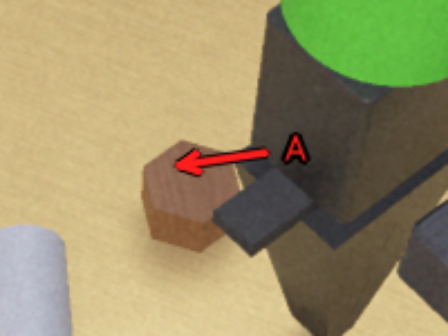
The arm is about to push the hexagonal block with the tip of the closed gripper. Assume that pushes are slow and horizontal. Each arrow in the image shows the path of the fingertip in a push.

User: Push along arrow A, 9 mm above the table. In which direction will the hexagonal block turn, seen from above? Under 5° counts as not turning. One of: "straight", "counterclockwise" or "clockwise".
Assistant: counterclockwise
